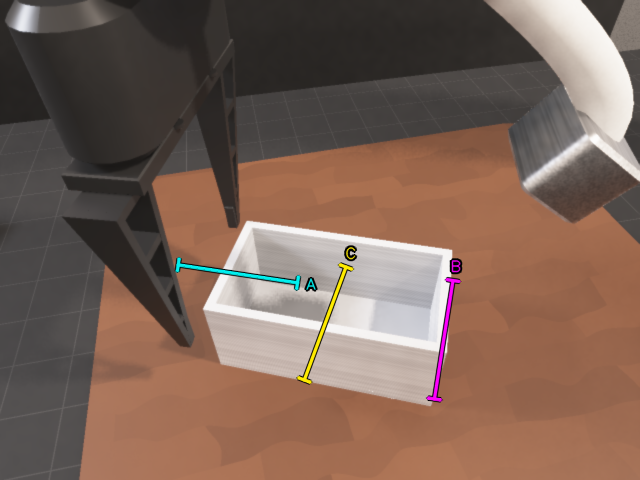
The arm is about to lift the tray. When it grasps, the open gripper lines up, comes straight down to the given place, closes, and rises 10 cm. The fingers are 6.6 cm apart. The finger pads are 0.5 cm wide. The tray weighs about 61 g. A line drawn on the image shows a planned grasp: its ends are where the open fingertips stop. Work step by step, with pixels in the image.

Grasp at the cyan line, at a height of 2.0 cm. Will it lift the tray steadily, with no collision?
Open fingertips: (178, 264) and (297, 282)
Way in: clear.
The fingers overlap it by 2.4 cm from their tips.
Width at the pads: 0.3 cm
Once gripped, the pads press on it head-on.
Weight: about 61 g
Center of mass: (333, 313), 5.1 cm horizontally from the middle of where it's gripped
The pads can hold that.
Answer: Yes
